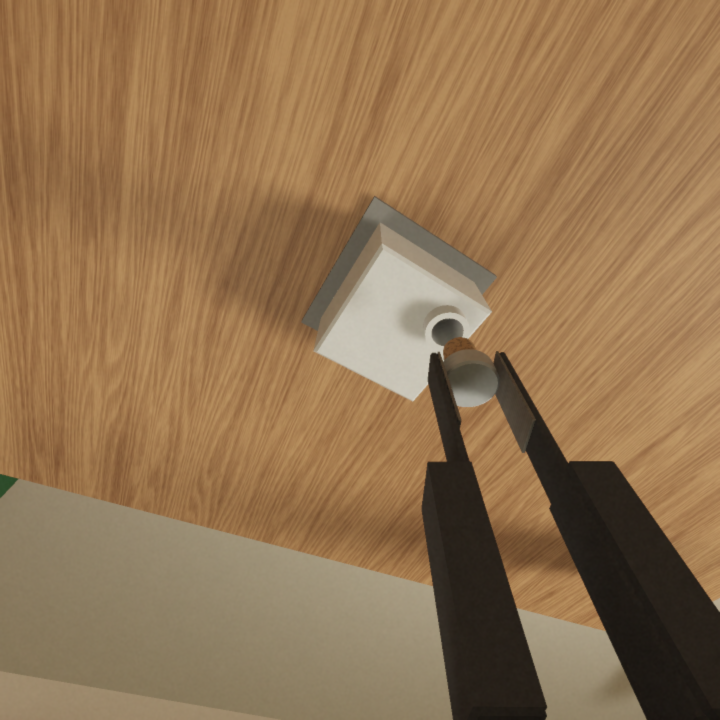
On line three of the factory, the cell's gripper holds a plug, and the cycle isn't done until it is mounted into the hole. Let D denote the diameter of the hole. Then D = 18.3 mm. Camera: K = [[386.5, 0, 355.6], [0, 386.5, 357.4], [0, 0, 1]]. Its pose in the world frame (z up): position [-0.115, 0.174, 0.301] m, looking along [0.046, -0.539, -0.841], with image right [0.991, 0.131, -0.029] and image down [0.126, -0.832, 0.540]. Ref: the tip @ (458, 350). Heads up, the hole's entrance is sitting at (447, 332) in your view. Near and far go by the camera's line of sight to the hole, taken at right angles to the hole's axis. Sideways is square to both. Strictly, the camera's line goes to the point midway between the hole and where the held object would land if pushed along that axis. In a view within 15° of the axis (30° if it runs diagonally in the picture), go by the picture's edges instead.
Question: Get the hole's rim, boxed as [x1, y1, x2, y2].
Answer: [431, 318, 463, 346]
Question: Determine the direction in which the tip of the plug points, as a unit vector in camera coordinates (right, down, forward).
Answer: [0.06, -0.52, 0.85]
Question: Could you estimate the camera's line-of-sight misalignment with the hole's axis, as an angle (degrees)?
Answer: 31°
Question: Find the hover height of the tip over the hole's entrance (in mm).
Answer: 29 mm
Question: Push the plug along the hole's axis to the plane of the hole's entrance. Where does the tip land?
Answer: (448, 324)
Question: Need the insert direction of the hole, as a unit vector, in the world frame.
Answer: [0.00, 0.00, -1.00]
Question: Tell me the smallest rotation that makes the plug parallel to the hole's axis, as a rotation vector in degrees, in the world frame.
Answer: [1, 2, 0]
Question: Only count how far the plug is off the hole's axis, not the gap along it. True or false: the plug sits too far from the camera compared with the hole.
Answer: False
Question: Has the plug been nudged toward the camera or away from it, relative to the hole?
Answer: Toward it
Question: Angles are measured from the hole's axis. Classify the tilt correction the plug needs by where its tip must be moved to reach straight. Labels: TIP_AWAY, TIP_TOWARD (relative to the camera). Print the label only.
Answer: TIP_TOWARD
